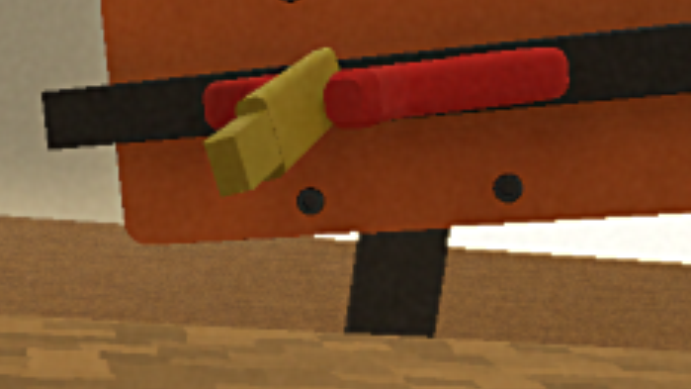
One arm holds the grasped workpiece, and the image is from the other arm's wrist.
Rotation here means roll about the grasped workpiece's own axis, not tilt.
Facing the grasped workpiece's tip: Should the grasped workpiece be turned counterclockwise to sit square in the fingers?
No

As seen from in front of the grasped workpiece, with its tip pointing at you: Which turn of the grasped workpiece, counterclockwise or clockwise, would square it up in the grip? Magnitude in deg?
Clockwise, 10 degrees

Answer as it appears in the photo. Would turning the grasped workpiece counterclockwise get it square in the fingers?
No

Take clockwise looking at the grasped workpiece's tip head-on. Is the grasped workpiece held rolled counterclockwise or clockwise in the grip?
Counterclockwise
